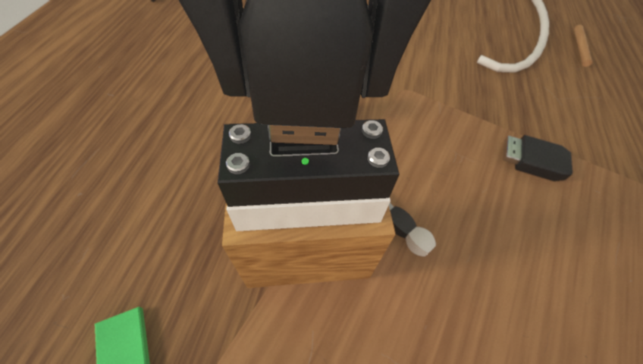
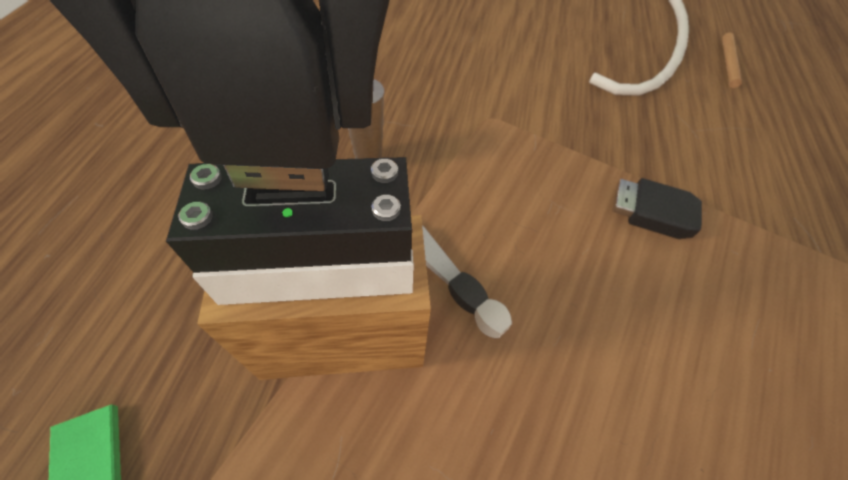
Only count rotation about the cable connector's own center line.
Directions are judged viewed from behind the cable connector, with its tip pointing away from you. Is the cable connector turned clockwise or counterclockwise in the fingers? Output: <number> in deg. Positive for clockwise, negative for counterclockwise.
1

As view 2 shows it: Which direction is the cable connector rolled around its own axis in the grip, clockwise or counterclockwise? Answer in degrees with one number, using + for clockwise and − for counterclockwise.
1
